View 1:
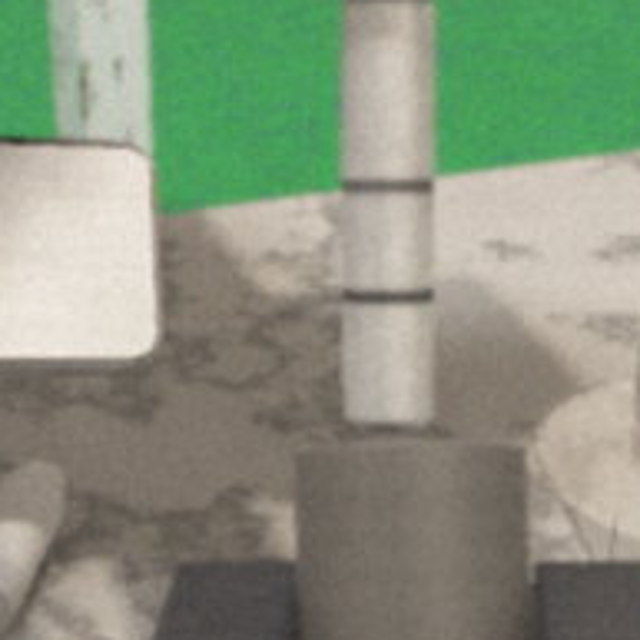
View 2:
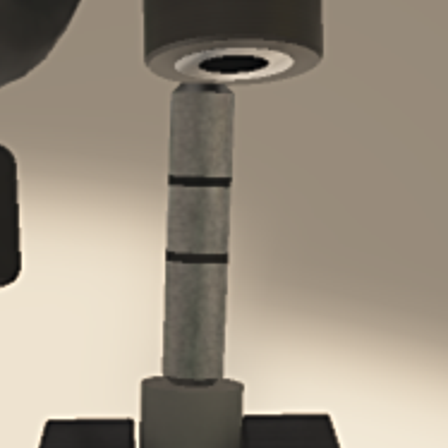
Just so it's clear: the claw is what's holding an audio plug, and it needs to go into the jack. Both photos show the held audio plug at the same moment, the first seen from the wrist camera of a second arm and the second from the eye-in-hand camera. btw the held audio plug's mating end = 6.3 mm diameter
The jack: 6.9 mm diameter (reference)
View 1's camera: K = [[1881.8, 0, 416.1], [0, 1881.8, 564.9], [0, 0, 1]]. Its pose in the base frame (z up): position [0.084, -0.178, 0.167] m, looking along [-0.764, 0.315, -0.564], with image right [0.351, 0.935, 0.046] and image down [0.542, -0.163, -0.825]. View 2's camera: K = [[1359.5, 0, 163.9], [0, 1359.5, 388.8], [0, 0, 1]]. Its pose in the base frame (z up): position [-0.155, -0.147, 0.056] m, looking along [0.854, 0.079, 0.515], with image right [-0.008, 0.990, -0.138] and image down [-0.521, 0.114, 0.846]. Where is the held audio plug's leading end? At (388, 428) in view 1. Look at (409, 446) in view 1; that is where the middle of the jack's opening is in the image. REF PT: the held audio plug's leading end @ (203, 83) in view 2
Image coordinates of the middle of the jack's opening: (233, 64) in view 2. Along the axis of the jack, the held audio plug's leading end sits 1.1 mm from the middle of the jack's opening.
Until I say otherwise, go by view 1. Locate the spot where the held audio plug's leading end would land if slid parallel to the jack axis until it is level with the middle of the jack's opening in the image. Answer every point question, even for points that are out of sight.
(389, 443)
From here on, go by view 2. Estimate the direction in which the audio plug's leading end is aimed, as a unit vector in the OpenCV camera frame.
[0.03, -0.98, -0.17]
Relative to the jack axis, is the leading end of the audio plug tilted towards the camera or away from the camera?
towards
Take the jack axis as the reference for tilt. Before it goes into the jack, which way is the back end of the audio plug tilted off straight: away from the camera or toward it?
The back end is tilted 11° away from the camera.
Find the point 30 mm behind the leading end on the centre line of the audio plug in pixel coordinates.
(192, 383)
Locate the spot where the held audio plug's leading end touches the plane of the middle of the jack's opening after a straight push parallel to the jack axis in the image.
(203, 72)
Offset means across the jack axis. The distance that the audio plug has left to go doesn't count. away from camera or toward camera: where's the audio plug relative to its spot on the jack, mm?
away from camera, 3 mm
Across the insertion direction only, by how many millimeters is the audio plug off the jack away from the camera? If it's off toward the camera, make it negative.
+3 mm
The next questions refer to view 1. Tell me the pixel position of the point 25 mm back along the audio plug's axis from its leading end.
(387, 66)
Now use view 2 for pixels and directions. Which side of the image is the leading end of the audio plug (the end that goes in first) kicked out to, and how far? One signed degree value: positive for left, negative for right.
-4°
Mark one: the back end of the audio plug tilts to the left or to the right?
left
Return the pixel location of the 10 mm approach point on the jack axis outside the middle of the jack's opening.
(236, 167)
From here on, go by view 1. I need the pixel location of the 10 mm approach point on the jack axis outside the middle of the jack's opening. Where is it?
(405, 310)
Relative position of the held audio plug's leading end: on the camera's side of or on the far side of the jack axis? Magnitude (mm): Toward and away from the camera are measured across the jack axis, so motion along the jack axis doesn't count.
camera's side, 4 mm
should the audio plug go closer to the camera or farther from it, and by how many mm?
farther from the camera, 4 mm
